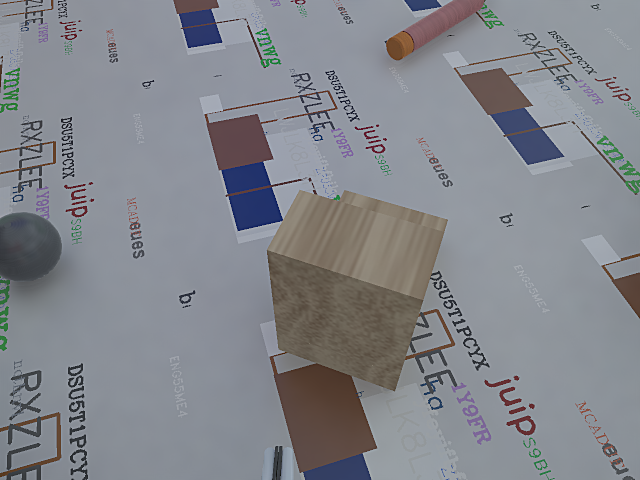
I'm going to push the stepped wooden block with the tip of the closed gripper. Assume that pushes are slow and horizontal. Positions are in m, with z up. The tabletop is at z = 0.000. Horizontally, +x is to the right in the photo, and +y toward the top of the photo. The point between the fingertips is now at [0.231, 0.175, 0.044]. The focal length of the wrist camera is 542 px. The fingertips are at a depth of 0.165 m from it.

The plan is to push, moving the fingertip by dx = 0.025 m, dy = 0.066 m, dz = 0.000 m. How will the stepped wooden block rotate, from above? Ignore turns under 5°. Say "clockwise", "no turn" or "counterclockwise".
no turn

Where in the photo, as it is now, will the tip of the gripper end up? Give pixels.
[354, 285]
